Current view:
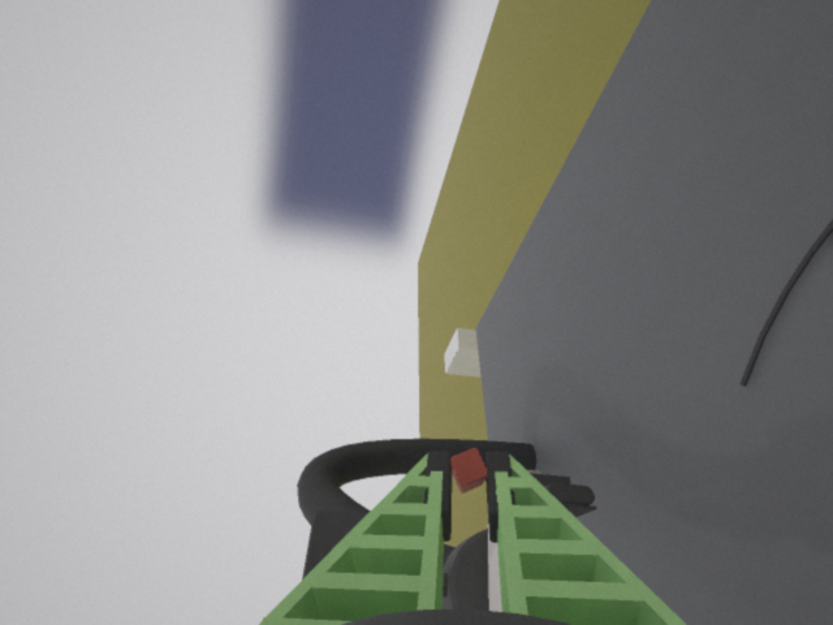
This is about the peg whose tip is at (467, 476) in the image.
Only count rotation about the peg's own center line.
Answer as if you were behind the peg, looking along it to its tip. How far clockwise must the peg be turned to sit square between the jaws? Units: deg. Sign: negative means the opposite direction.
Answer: +23
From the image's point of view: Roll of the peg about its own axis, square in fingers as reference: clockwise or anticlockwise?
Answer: Anticlockwise
